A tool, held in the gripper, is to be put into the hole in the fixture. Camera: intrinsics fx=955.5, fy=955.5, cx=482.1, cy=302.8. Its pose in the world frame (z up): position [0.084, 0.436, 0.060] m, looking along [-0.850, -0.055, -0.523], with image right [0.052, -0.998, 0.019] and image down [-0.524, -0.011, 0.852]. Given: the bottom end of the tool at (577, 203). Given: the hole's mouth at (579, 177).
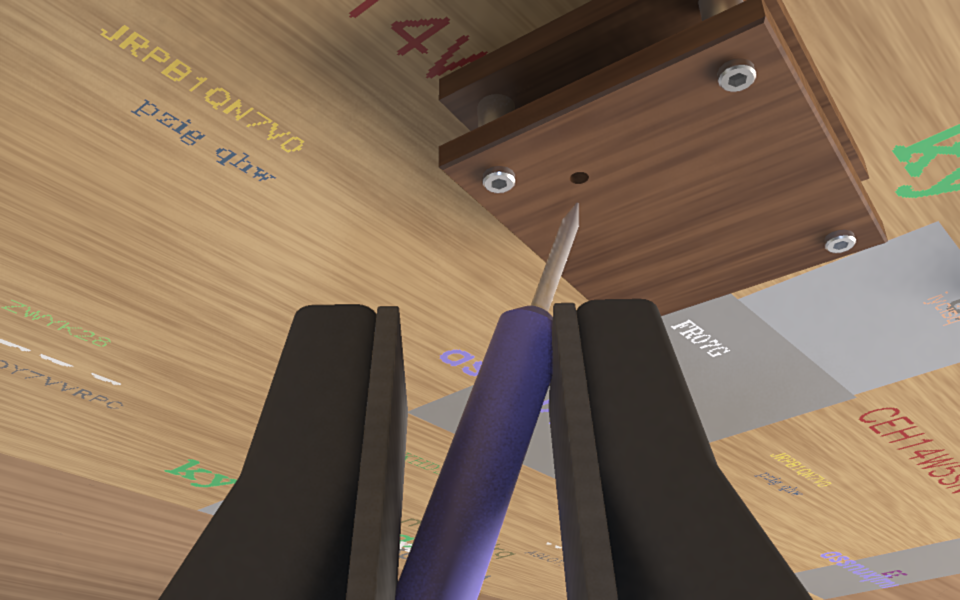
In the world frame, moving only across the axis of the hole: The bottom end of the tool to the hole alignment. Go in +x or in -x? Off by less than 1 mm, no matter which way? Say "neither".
-x

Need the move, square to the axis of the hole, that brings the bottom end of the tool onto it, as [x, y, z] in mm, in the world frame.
[-2.5, -1.0, 0.0]

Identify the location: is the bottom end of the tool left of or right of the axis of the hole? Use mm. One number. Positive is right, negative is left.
-0.5

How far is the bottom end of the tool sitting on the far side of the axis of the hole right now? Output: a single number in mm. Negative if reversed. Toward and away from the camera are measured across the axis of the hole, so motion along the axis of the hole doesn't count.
-2.7

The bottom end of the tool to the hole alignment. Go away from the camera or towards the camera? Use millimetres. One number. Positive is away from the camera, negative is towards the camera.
2.7

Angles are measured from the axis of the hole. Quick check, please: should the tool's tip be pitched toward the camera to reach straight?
Yes

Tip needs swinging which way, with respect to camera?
Toward the camera.

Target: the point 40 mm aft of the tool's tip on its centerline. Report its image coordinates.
(469, 500)

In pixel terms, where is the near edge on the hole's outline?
(578, 171)

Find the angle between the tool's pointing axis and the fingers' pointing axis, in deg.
27 degrees

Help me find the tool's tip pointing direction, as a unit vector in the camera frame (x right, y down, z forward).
[0.32, -0.81, 0.50]

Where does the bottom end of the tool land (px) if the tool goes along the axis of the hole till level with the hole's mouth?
(573, 165)

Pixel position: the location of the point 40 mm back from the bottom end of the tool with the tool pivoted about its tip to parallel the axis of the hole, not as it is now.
(605, 521)

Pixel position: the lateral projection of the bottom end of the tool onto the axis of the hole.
(582, 216)

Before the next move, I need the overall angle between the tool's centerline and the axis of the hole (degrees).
20 degrees

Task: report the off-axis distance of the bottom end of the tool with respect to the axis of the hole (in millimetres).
2.7 mm
